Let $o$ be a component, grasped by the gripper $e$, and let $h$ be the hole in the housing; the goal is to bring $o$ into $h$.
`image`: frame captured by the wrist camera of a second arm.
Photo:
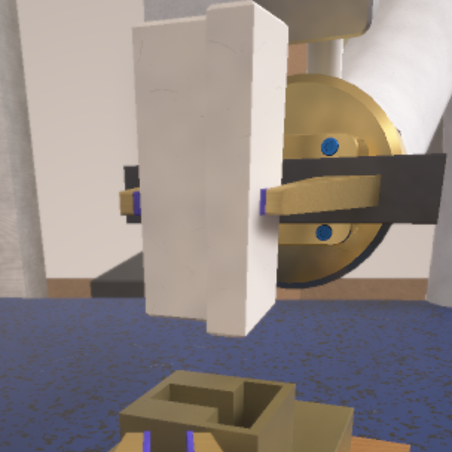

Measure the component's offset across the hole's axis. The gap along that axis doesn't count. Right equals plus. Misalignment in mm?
-1.3 mm
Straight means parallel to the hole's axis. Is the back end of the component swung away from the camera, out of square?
No
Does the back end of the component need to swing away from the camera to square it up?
Yes
